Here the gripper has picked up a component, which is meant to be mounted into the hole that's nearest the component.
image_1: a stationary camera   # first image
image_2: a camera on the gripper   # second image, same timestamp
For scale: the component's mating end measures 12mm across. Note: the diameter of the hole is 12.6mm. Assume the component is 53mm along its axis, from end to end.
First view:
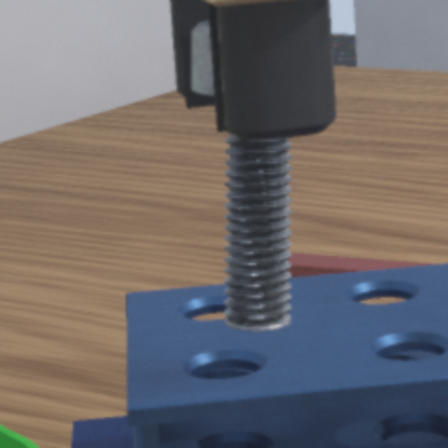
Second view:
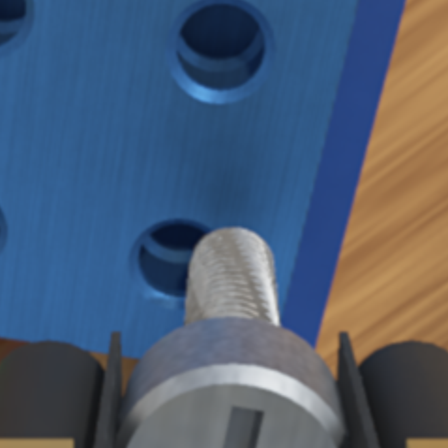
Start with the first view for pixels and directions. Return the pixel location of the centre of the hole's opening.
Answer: [224, 364]

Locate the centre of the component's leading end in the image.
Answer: [257, 323]

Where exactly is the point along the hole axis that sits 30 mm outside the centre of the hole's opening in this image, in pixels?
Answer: [212, 203]

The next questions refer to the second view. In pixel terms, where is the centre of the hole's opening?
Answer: [178, 264]

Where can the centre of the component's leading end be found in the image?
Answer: [231, 264]

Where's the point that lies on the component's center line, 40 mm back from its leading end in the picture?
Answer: [231, 409]

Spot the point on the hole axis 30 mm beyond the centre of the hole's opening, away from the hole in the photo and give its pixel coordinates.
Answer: [175, 374]

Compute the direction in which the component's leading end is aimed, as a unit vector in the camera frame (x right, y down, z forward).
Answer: [0.03, -0.30, 0.95]

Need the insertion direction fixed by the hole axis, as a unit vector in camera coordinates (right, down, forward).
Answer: [0.00, -0.38, 0.93]

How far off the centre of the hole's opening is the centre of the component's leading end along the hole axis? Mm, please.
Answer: 9.2 mm

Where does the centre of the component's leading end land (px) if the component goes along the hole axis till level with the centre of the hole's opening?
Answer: [230, 236]

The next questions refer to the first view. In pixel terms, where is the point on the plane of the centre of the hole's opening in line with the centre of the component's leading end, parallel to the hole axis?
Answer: [261, 373]

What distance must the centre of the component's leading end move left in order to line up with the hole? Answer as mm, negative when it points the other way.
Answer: 6.3

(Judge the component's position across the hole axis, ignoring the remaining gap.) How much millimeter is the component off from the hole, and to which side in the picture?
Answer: 6.3 mm to the right

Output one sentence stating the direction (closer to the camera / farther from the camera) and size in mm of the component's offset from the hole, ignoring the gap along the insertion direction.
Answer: The component is 6.5 mm closer to the camera.

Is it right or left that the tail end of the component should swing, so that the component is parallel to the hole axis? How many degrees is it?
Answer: left, 4°

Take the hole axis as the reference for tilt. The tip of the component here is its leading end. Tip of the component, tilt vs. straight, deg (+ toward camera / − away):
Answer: 3°

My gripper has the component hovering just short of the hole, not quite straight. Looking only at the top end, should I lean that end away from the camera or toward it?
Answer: Toward the camera.

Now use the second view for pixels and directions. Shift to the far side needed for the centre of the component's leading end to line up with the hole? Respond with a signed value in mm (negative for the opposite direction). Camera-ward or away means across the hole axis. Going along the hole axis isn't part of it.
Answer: 4.6
